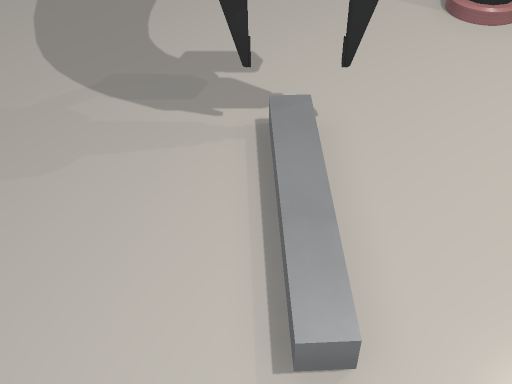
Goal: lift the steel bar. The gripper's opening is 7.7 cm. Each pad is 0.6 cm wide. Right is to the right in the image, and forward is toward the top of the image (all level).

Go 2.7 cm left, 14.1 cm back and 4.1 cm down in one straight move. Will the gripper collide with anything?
Yes
